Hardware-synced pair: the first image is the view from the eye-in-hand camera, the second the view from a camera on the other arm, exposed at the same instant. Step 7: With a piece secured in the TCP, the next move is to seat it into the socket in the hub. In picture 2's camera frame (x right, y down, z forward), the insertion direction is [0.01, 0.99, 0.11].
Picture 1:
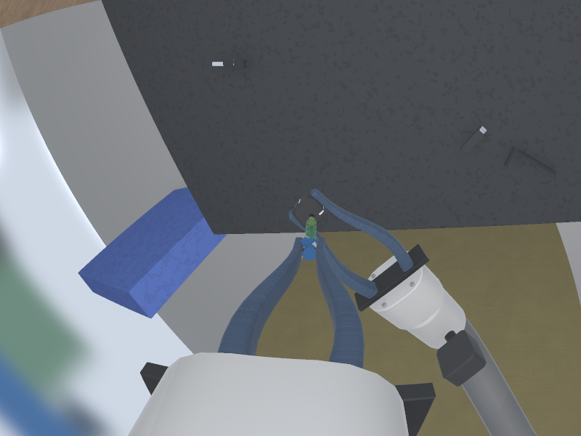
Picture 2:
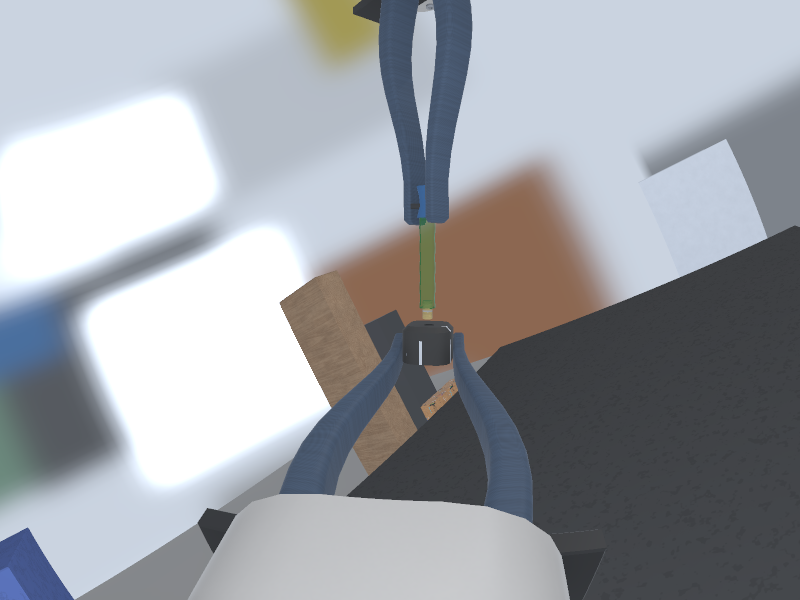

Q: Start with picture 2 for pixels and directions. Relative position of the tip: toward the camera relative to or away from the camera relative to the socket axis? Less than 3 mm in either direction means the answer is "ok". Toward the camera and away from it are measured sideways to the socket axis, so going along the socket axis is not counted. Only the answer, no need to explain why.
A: ok
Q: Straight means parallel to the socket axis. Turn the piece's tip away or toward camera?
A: toward
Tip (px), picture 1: (311, 219)
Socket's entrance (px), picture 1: (311, 216)
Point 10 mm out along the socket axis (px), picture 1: (311, 221)
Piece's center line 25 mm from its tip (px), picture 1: (310, 232)
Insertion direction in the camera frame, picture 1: [0.11, -0.35, 0.93]
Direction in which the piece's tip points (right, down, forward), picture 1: [0.09, -0.37, 0.93]
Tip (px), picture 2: (427, 318)
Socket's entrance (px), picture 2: (429, 324)
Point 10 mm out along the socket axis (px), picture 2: (429, 301)
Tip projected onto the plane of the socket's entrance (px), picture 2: (427, 325)
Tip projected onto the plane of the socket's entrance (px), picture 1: (311, 217)
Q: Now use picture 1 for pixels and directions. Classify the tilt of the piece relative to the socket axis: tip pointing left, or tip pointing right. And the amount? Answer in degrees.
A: 2° left
